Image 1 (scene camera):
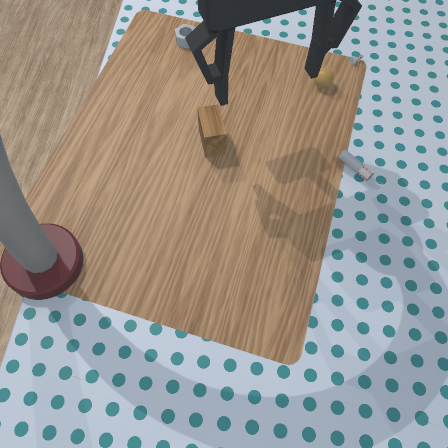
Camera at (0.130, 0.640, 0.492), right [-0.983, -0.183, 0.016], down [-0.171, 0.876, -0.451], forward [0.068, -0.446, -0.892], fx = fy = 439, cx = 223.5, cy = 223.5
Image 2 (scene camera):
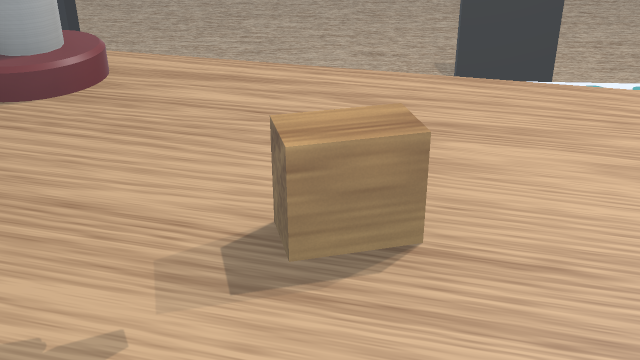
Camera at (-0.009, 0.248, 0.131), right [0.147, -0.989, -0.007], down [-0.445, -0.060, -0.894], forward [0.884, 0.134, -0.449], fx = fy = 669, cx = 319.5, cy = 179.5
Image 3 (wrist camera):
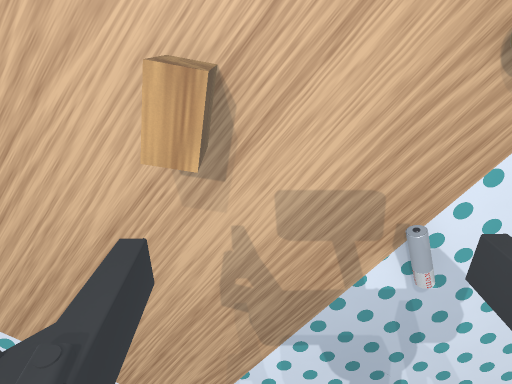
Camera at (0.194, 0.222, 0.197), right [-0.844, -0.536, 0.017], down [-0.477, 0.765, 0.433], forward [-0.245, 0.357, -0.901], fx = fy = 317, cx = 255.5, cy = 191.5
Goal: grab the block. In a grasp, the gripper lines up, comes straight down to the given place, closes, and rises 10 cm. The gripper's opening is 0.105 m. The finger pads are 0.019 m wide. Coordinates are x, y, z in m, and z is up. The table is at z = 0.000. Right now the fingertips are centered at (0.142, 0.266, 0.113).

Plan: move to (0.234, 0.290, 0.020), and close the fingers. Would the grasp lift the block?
Yes.

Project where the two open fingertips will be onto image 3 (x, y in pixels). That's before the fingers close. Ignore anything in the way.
(24, 113) and (217, 112)

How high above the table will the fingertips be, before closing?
0.020 m

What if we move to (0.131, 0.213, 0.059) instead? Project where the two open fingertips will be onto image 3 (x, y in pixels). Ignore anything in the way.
(262, 109) and (505, 108)

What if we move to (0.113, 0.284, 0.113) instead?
(204, 331) and (488, 326)

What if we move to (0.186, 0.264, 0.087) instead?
(60, 162) and (349, 159)

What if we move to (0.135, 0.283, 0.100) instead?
(161, 279) and (431, 275)

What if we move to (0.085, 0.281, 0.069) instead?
(266, 275) and (470, 273)

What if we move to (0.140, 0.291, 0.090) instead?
(146, 271) and (393, 267)

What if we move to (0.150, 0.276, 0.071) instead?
(153, 210) and (385, 208)
